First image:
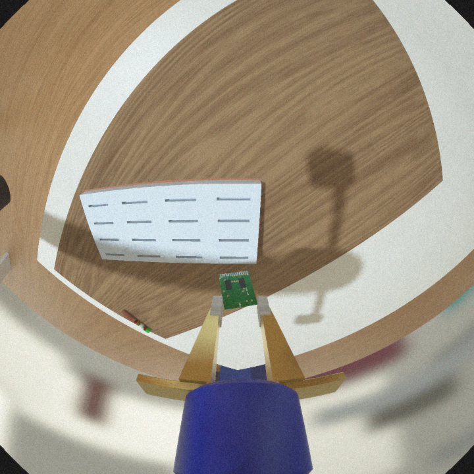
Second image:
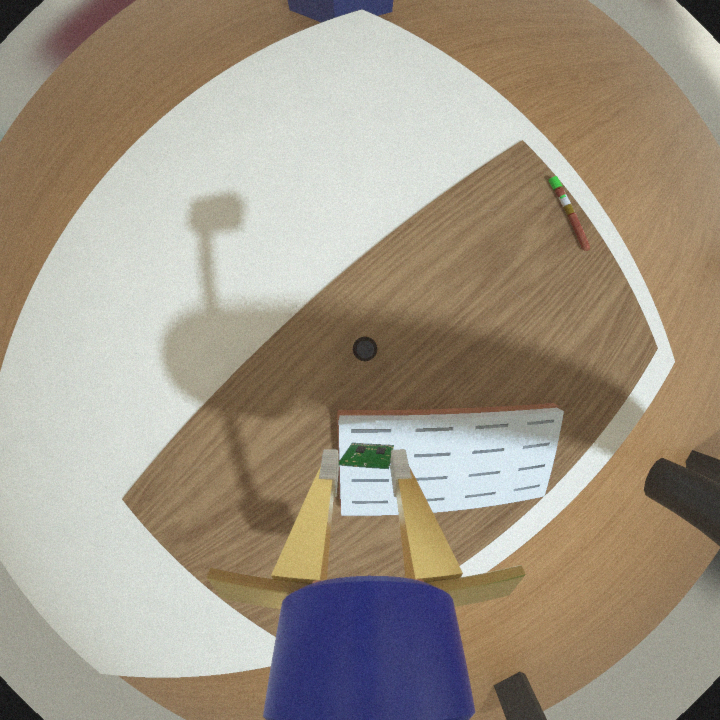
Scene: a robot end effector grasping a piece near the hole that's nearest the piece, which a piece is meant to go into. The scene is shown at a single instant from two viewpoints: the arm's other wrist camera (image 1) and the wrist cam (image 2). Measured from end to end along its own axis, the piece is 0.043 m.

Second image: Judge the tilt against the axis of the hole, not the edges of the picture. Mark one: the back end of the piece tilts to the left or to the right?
left
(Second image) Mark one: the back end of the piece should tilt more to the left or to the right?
right
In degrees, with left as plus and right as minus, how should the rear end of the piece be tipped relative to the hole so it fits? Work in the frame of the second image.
-10°
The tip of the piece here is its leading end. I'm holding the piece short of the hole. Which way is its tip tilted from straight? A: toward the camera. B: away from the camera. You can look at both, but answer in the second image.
B
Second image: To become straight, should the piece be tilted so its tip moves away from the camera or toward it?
It should be tilted so its tip moves toward the camera.
